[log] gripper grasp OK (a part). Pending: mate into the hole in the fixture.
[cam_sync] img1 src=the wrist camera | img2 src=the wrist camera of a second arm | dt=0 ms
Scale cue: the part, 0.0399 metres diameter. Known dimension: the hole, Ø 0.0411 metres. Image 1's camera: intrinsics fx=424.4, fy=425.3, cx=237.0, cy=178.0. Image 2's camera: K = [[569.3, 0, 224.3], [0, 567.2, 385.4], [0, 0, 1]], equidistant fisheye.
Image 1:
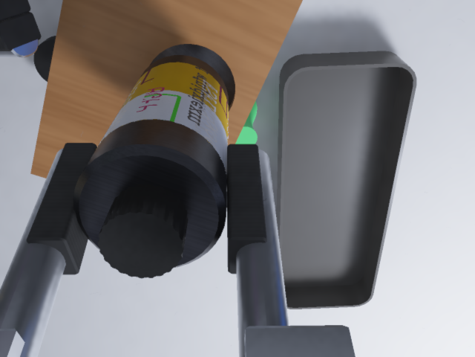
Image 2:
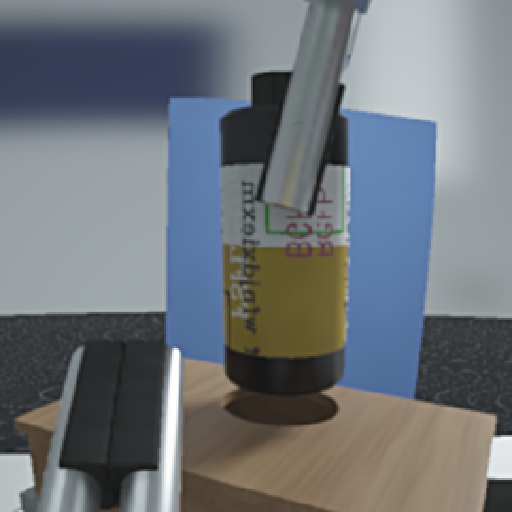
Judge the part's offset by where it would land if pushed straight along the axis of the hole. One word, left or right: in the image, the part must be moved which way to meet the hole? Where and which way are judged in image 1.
right
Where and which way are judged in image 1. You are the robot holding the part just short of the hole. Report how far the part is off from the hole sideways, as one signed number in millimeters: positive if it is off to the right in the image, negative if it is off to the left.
-2.3 mm
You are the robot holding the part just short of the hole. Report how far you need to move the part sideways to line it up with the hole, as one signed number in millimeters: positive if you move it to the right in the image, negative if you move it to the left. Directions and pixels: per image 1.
+2.3 mm
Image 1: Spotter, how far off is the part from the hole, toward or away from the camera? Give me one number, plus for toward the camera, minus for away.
-1.4 mm
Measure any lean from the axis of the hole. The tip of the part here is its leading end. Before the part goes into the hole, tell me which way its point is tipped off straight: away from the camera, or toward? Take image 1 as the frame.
Away
